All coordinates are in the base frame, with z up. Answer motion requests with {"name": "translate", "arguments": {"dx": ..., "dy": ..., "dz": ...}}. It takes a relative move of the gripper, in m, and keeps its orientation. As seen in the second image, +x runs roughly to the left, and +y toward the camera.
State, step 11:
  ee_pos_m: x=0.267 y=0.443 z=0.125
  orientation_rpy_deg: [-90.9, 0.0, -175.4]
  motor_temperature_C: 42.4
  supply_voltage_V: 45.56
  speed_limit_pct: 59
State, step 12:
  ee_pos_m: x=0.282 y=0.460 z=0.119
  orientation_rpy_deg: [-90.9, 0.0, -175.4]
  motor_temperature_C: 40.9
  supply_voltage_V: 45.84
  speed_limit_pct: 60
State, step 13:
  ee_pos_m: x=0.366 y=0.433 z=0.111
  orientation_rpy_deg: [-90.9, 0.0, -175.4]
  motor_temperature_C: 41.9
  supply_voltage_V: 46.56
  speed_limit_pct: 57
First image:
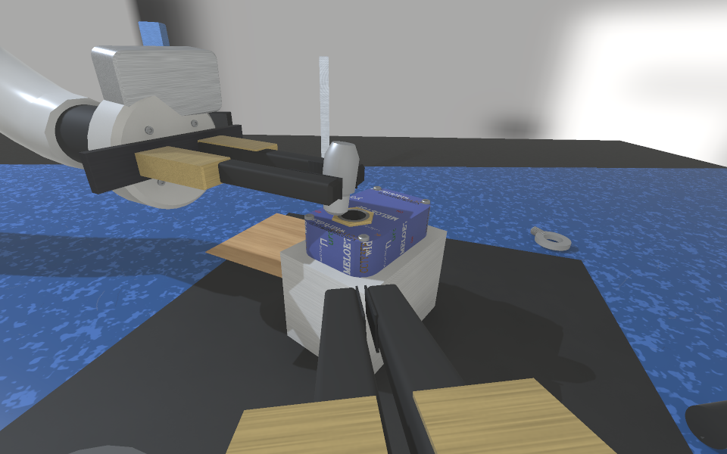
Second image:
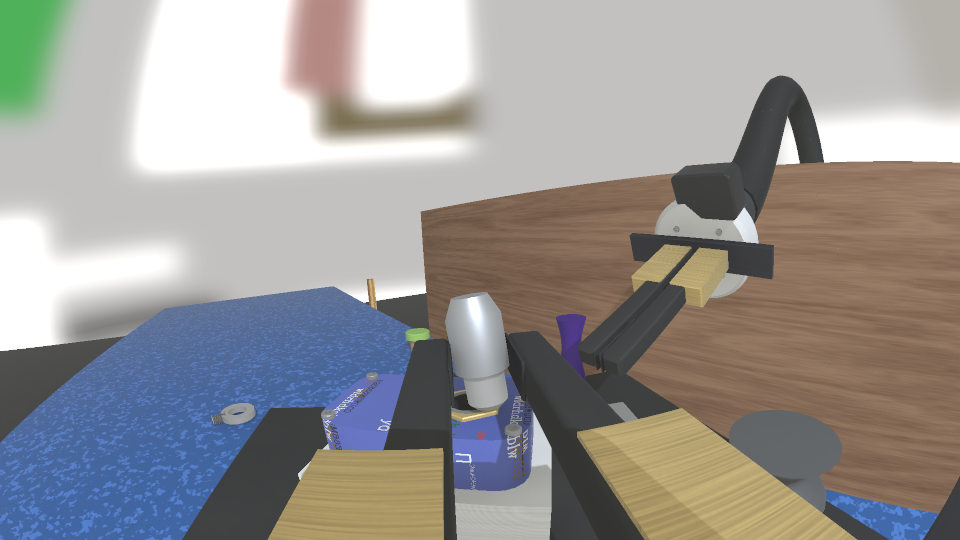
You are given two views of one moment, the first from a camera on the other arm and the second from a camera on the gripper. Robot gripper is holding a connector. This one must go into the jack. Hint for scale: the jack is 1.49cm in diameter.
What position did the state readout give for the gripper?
x=0.366 y=0.433 z=0.111

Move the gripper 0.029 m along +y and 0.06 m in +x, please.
{"name": "translate", "arguments": {"dx": 0.060, "dy": 0.029, "dz": 0.000}}

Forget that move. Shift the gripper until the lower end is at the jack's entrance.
{"name": "translate", "arguments": {"dx": 0.007, "dy": -0.008, "dz": -0.003}}

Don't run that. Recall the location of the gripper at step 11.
x=0.267 y=0.443 z=0.125
